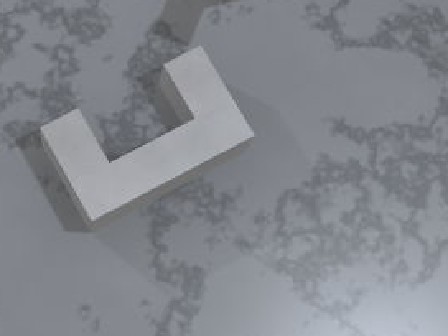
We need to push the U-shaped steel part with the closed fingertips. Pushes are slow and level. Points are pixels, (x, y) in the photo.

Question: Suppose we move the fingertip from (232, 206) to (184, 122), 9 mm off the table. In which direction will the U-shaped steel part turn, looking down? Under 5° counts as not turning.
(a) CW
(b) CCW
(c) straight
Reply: b
